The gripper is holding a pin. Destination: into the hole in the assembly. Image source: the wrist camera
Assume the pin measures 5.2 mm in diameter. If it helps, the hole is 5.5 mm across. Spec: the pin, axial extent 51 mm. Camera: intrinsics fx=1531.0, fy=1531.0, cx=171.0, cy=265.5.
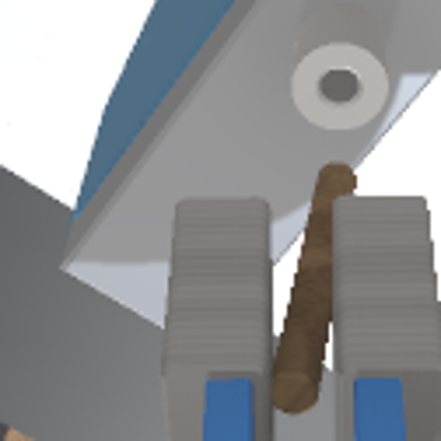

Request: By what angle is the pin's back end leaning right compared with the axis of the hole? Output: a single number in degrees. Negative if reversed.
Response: -5
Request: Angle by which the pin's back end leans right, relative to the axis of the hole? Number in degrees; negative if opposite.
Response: -5
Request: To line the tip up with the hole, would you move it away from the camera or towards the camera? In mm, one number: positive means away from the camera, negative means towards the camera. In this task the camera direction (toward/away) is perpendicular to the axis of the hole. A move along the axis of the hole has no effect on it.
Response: -1.5
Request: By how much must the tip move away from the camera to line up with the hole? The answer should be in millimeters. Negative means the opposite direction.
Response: -1.5
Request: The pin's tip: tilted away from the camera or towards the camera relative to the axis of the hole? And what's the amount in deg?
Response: away, 4°
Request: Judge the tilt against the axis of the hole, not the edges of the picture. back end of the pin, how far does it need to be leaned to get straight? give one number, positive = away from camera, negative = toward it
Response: +4°
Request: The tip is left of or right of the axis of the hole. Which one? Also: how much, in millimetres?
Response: left, 0.1 mm
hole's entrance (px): x=339, y=87
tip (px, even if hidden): x=337, y=178
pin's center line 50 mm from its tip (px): x=293, y=391
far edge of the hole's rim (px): x=339, y=104
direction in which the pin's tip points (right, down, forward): [0.18, -0.48, 0.86]
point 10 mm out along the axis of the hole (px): x=339, y=120
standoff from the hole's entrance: 23.5 mm
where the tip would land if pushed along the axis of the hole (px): x=339, y=97
